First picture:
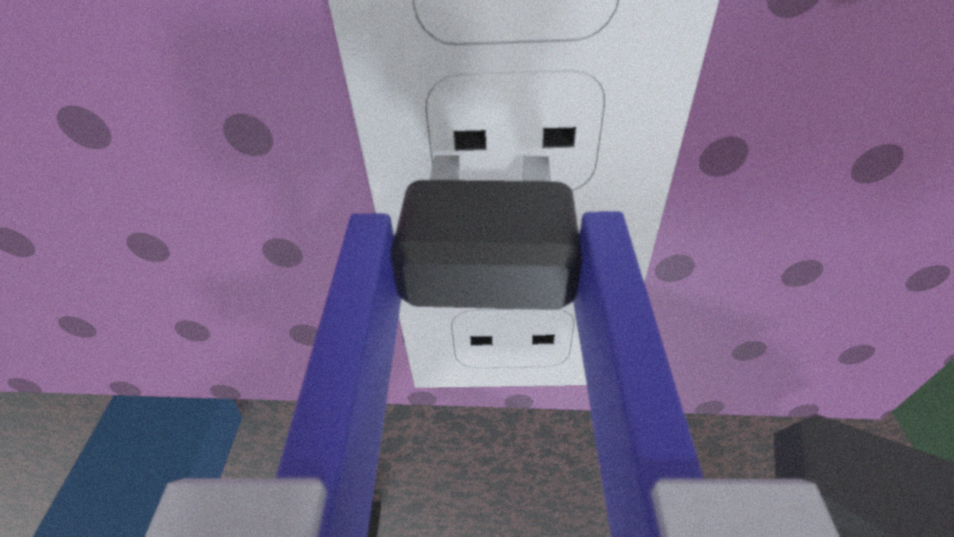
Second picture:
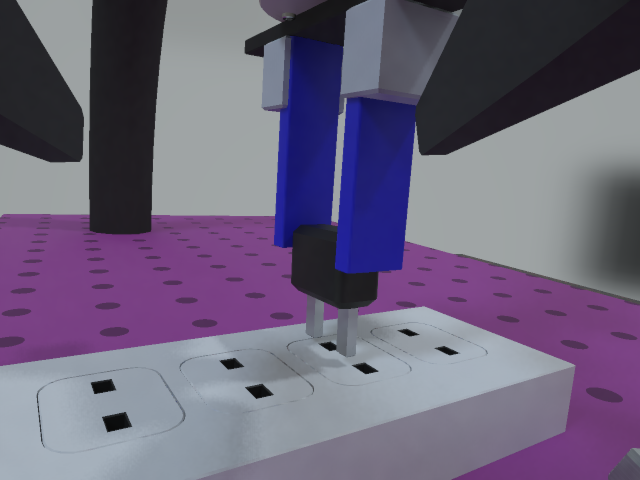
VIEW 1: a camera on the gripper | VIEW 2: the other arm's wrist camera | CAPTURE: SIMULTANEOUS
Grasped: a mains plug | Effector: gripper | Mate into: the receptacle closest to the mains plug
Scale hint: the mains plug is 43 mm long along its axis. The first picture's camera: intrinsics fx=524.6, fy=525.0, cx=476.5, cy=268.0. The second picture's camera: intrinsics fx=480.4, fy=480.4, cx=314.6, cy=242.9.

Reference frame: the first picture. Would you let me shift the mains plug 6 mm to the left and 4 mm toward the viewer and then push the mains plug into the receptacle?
Not yet. That move goes the wrong way. Tilt the mains plug's back end 2° to the right, pivoting on its tip. Move the mains plug 6 mm to the right and 4 mm toward the viewer. Then push it straight in.

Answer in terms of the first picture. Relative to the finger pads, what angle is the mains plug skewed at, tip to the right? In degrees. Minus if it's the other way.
2
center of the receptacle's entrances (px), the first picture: (514, 139)
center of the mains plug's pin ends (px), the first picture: (491, 161)
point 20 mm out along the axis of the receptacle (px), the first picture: (518, 186)
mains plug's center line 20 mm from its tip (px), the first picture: (488, 211)
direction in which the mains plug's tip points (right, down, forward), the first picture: [0.05, -0.70, 0.71]
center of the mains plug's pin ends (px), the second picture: (329, 344)
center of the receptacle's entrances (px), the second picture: (346, 356)
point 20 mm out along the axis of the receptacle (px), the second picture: (350, 304)
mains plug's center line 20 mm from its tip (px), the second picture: (331, 292)
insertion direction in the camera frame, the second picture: [-0.06, 0.99, 0.16]
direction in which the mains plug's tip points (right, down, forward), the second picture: [-0.04, 0.99, 0.13]
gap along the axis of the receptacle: 3 mm
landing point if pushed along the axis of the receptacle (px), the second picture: (328, 352)
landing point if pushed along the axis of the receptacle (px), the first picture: (491, 154)

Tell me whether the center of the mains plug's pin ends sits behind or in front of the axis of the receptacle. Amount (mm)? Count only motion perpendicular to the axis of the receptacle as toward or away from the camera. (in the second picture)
2 mm behind
